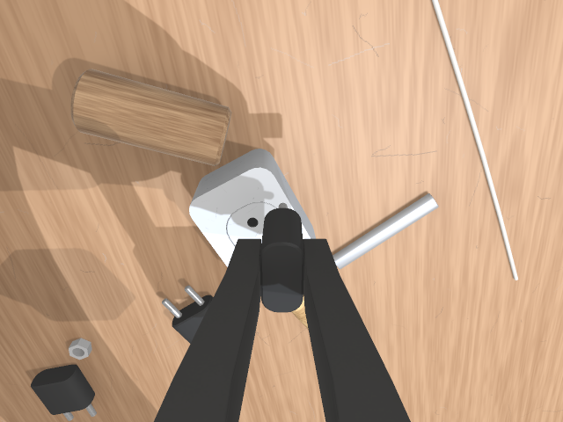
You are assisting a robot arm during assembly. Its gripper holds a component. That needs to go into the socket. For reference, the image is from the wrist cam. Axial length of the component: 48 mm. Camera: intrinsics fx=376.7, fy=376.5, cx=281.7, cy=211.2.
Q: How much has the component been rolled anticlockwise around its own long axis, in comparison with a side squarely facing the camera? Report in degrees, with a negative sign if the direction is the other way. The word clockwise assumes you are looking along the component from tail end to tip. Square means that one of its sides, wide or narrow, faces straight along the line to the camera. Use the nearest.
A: 1
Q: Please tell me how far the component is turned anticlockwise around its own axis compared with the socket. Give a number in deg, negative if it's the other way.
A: -28
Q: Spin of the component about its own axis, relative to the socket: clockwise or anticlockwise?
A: clockwise
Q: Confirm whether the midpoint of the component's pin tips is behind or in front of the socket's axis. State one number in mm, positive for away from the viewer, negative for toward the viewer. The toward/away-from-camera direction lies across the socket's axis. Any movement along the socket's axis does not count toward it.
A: -12.6
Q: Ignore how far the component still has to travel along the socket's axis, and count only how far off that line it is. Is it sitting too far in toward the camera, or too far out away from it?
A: Too far in toward the camera
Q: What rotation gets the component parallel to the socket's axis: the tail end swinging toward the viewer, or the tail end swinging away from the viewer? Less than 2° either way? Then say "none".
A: none
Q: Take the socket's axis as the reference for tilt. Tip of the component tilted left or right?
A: Right
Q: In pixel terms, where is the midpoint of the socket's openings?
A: [261, 236]
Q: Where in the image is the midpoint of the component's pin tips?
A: [282, 223]
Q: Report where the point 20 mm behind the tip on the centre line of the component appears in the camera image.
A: [282, 243]
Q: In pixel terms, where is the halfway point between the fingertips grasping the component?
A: [282, 257]
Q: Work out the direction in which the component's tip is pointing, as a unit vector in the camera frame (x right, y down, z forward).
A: [0.01, -0.44, 0.90]
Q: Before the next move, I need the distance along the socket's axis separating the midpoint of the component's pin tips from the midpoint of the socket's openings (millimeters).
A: 10.0
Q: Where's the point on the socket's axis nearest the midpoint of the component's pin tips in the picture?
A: [261, 245]
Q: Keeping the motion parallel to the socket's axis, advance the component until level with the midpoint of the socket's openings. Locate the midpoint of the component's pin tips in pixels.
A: [282, 214]
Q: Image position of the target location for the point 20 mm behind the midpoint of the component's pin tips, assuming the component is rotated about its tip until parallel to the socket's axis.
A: [285, 243]
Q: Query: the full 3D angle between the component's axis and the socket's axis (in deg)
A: 3
